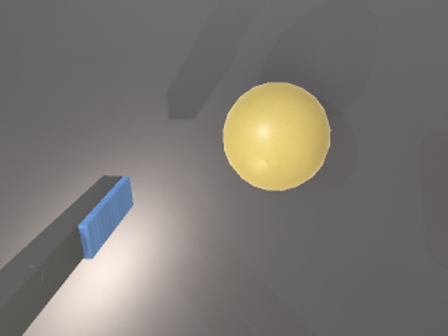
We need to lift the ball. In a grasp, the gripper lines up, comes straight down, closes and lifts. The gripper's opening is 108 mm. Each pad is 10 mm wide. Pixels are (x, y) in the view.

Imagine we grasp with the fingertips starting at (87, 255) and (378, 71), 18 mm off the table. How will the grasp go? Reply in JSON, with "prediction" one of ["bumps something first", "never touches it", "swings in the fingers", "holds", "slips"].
{"prediction": "holds"}
